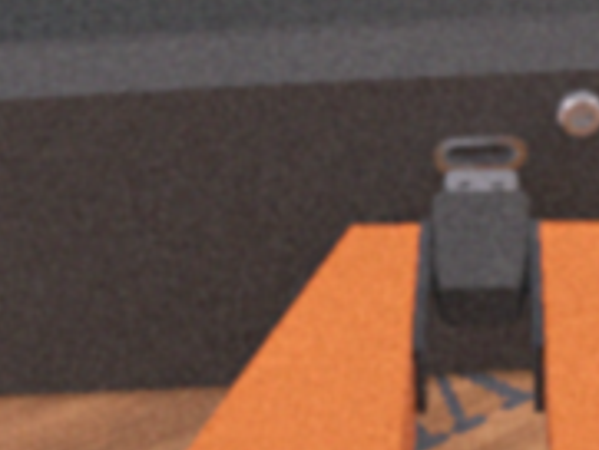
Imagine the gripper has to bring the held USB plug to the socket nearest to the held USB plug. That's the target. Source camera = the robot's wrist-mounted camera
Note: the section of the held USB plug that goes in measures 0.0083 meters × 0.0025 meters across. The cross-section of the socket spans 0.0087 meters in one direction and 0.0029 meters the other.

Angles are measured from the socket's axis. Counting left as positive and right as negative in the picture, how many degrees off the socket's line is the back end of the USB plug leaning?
6°
